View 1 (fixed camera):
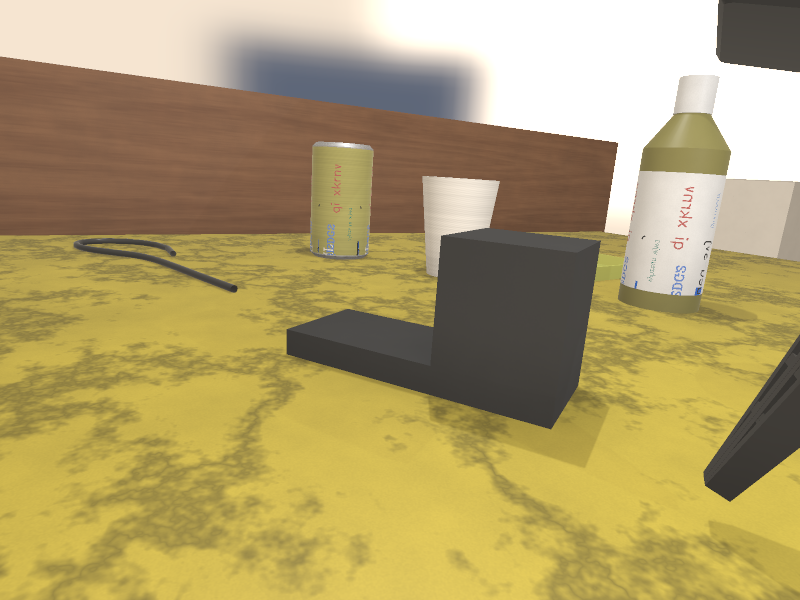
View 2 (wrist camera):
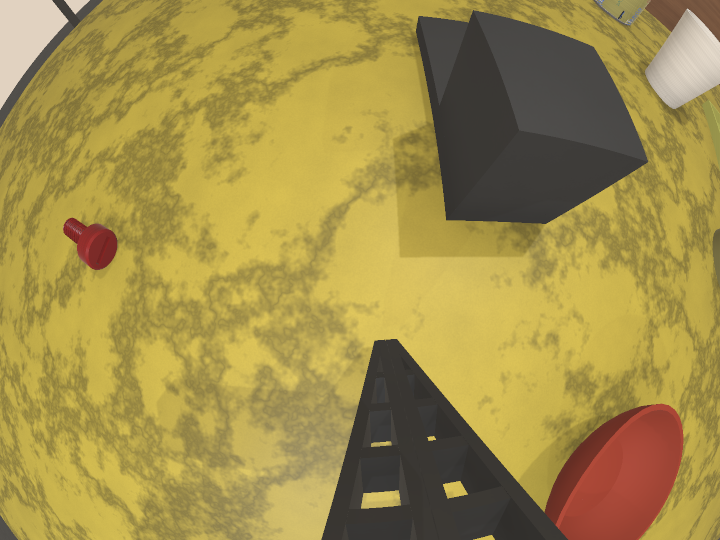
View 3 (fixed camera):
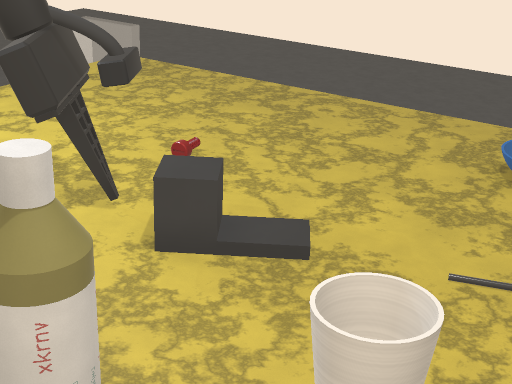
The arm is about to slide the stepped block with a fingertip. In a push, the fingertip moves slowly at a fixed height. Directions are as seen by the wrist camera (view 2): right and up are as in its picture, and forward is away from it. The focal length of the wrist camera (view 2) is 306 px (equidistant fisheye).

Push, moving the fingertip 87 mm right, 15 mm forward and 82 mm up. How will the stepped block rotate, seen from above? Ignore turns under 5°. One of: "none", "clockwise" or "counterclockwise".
counterclockwise
